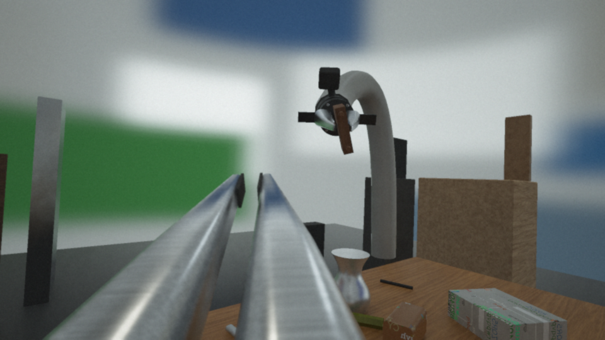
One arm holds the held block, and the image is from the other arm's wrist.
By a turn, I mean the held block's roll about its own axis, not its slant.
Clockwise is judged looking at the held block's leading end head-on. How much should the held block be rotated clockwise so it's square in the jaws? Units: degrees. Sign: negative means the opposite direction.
15
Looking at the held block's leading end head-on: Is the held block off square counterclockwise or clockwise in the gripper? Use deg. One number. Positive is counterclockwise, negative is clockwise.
15
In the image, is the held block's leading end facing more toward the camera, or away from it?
toward
